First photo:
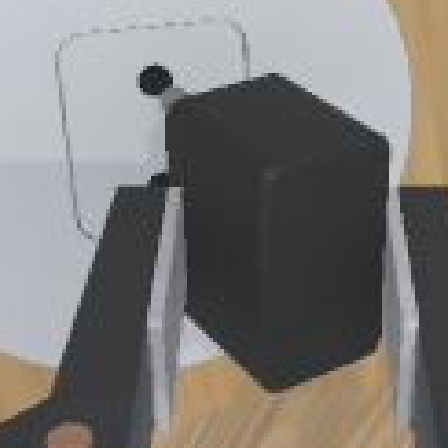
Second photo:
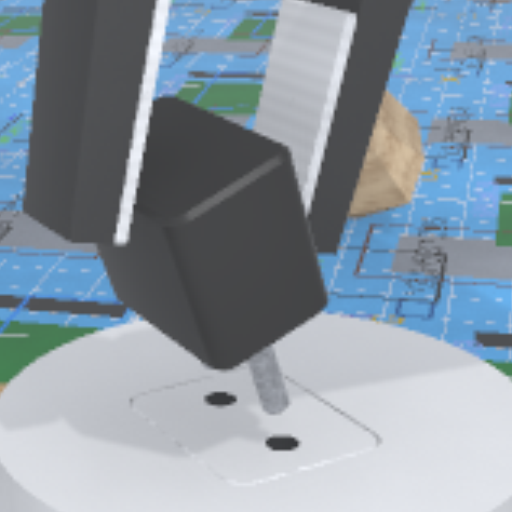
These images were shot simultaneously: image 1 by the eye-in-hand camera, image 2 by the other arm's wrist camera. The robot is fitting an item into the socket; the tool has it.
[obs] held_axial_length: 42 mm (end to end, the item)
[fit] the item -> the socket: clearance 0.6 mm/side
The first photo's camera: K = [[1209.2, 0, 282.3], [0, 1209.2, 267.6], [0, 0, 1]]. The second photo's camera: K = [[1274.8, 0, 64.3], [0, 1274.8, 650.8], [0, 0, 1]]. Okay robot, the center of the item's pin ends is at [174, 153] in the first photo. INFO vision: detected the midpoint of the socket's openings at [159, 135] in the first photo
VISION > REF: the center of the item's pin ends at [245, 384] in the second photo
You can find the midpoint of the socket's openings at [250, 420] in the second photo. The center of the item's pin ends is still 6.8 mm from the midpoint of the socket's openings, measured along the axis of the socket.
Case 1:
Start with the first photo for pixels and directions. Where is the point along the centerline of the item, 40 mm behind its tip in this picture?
[319, 264]
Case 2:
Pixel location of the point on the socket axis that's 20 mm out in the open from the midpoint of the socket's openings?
[177, 193]
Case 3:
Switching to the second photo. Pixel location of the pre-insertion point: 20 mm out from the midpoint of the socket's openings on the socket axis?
[256, 305]
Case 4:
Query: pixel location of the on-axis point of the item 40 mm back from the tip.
[173, 165]
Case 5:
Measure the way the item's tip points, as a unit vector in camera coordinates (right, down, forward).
[0.36, 0.64, 0.68]
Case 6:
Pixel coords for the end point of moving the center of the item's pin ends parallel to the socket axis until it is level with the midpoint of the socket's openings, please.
[243, 422]
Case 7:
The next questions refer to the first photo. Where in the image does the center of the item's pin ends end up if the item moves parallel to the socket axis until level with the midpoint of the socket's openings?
[167, 134]
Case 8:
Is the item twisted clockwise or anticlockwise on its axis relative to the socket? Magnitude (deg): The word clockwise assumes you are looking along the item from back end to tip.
Clockwise, 1.0°
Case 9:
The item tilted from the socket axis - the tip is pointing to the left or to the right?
Left
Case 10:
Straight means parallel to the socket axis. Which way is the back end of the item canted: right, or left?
It's canted right.
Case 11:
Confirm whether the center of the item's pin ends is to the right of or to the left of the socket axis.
Right
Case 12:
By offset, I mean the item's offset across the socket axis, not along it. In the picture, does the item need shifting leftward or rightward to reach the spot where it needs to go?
It needs shifting leftward.
